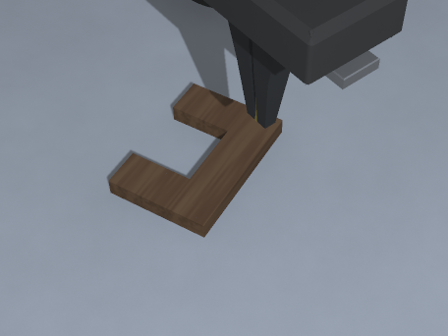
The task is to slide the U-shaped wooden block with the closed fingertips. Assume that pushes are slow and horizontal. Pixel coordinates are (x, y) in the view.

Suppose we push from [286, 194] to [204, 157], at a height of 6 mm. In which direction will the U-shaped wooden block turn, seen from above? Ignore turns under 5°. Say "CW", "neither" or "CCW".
neither

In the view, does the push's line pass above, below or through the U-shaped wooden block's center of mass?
Through it

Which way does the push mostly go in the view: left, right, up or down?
left
